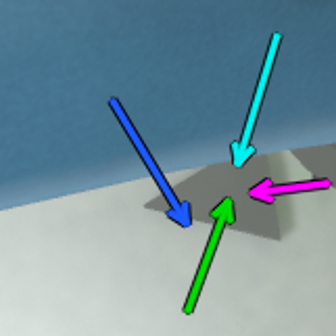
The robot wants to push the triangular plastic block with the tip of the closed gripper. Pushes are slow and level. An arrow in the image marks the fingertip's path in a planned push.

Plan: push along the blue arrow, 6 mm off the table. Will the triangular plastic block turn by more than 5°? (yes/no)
yes
